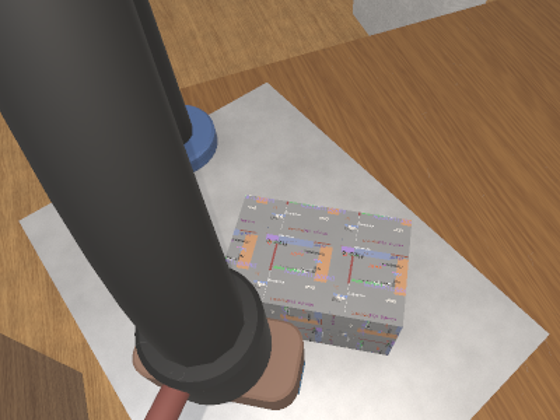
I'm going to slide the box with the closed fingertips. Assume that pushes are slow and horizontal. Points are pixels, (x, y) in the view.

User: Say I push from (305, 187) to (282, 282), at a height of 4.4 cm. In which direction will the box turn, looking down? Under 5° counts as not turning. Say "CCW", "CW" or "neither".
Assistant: CCW
